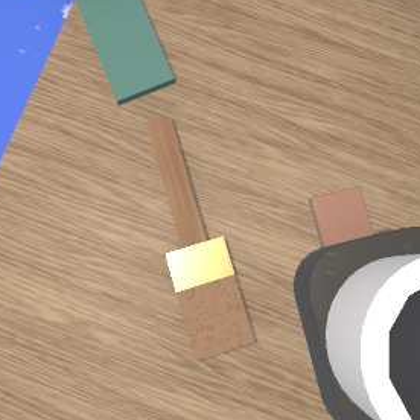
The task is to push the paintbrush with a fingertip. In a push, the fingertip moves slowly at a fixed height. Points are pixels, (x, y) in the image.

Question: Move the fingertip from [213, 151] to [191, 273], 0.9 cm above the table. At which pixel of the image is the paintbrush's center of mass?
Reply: [195, 249]

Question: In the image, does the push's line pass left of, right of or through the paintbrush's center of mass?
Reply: Through it

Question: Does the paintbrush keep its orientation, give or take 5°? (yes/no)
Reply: yes
